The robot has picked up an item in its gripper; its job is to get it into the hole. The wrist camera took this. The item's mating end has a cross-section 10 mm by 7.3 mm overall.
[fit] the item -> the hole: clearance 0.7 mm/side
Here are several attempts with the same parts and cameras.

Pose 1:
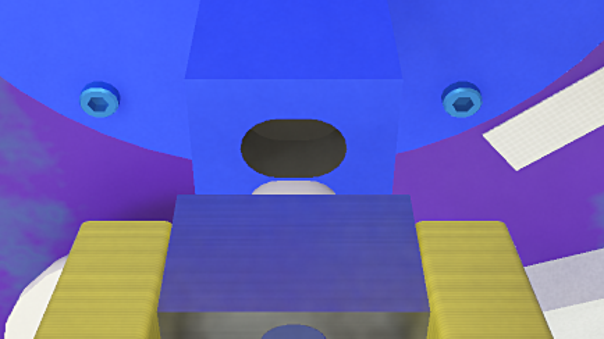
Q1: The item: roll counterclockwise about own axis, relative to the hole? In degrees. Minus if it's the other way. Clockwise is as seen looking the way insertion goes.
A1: 0
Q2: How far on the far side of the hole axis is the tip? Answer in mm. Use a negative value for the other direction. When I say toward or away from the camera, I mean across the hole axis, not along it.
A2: 0.0
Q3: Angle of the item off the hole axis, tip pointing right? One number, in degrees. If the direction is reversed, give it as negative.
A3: 0
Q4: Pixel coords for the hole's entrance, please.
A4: [293, 149]

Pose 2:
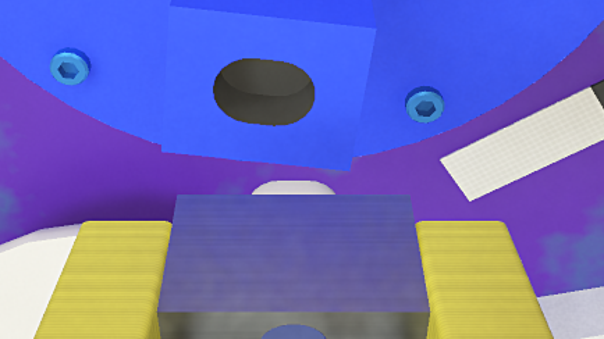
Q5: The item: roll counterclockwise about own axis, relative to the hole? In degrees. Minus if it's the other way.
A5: +7
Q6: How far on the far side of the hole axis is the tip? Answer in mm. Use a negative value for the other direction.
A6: +4.5
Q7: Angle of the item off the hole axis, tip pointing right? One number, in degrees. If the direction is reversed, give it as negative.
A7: -1
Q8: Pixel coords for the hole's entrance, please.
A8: [264, 92]

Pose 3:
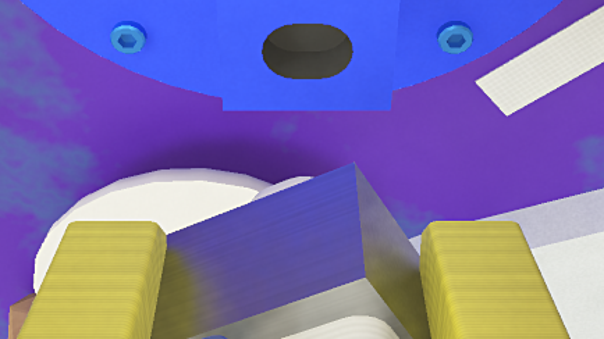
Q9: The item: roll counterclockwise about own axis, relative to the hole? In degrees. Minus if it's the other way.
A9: +29
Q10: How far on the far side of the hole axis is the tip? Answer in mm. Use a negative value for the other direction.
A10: +1.1
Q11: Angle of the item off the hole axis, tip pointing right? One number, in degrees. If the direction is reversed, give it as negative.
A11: 0
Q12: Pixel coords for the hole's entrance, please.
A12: [307, 52]
